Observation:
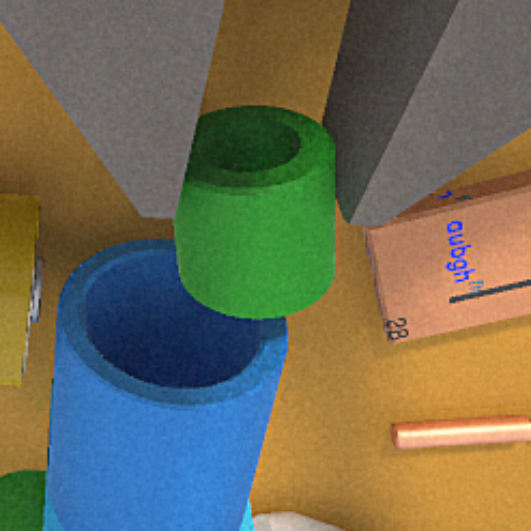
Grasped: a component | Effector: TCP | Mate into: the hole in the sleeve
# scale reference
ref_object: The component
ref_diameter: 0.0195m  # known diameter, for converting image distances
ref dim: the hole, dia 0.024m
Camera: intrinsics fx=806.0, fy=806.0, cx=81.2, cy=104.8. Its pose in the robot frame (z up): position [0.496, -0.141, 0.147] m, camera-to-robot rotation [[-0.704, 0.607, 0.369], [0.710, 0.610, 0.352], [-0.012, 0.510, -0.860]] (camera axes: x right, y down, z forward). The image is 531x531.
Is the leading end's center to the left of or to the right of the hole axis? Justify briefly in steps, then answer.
Leading end at (255, 264), hole at (172, 312)
Gap along the axis ≈ 9.4 mm
Pushed straight in, it lands at (243, 318)
Its miss has a component of 71.1 px right
Scale that way ≈ 7.64 px/mm
Offset = 71.1 / 7.64 = 9.3 mm
Final answer: right
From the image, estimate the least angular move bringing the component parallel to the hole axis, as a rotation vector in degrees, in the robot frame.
[-2, 2, -11]
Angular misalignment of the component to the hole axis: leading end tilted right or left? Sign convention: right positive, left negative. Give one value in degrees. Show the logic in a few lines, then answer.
Leading end at (255, 264)
10 mm back along its center line: (251, 200)
If it were straight, that would be at (268, 201)
The difference has a component of 17.1 px left
At about 8.46 px/mm, that's 17.1 / 8.46 = 2.0 mm
Its rear end leans asin(2.0 / 10) = 12° that way, so its leading end points right
Final answer: 12
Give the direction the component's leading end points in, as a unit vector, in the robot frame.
[0.60, 0.80, 0.04]
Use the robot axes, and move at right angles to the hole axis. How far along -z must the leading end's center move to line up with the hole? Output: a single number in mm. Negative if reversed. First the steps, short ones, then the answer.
Move right ≈ -9.3 mm, along [-0.64, 0.72, 0.25]
Move to the far side ≈ -1.9 mm, along [-0.17, 0.19, -0.97]
z: -9.3 × 0.25 + -1.9 × -0.97 = -0.5 mm
Final answer: 0.5
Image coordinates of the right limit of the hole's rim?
(262, 333)
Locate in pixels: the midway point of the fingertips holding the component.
(249, 180)
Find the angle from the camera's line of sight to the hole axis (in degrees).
46 deg
